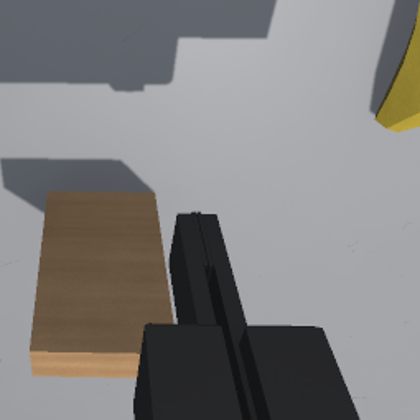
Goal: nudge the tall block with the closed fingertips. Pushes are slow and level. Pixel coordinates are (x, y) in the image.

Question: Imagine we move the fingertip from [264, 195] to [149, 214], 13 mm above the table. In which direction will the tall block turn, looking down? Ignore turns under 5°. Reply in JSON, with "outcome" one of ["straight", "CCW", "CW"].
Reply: {"outcome": "straight"}
